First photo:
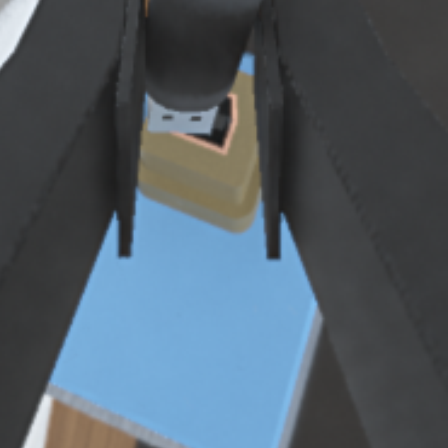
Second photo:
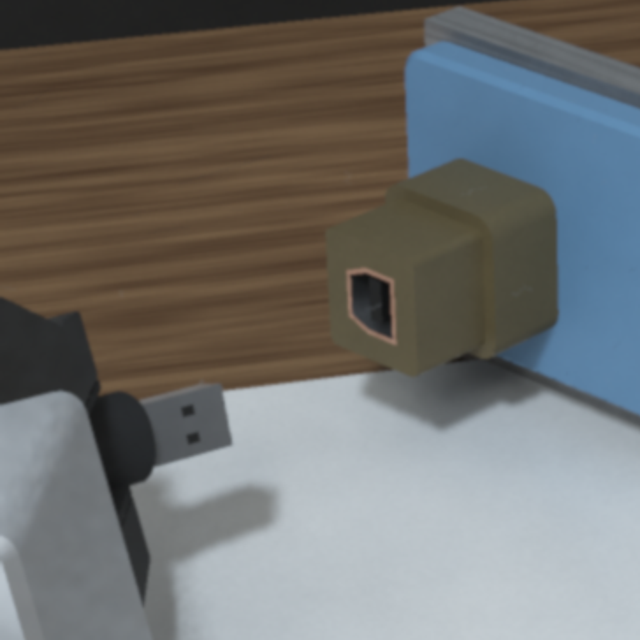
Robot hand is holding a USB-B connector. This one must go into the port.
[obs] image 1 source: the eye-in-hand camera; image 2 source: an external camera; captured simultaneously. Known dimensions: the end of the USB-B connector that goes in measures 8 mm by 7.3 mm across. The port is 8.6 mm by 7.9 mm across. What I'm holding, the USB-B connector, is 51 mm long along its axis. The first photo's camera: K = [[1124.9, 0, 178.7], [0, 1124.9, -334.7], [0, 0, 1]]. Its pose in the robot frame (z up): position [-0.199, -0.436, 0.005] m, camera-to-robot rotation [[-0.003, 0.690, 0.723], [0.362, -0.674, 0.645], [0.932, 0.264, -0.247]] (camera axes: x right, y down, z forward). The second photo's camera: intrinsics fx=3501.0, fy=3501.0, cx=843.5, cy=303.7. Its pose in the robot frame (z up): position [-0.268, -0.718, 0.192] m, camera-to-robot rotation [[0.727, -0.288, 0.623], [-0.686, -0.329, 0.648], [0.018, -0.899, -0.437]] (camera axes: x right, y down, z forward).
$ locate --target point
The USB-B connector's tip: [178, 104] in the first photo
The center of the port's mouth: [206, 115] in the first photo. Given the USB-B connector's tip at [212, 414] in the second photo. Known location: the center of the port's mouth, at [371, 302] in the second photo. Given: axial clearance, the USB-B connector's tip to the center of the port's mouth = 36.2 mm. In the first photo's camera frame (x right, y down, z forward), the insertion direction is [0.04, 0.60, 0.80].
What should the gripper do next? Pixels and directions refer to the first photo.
Swing the USB-B connector's back end 7.3° left and 3.7° down in the image, pivoting on its tip. Turn it 20.3° clockwise, as seen from its back end. Shift the USB-B connector 2.9 mm right and 8.4 mm up in the image. Then guide it straight in.
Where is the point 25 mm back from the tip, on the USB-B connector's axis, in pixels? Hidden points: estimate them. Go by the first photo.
[197, 26]
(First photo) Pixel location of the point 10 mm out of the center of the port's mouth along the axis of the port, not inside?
[204, 96]
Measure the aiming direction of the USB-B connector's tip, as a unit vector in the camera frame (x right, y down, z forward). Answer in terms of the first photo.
[-0.09, 0.65, 0.76]
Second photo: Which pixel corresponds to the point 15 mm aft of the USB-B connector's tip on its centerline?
[111, 441]
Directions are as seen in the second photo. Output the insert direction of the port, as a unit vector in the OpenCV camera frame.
[0.63, -0.33, 0.70]
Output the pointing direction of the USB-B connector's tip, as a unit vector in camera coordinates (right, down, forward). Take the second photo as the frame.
[0.71, -0.21, 0.68]
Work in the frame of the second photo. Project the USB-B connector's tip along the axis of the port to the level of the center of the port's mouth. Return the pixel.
[417, 319]
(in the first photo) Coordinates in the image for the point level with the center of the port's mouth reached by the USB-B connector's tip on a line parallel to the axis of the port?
[188, 171]
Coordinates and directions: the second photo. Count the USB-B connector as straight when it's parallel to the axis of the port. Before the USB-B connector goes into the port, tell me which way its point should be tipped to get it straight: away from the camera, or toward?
Away
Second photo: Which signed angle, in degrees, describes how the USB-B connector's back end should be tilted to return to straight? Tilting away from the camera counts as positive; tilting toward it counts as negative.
-2.0°
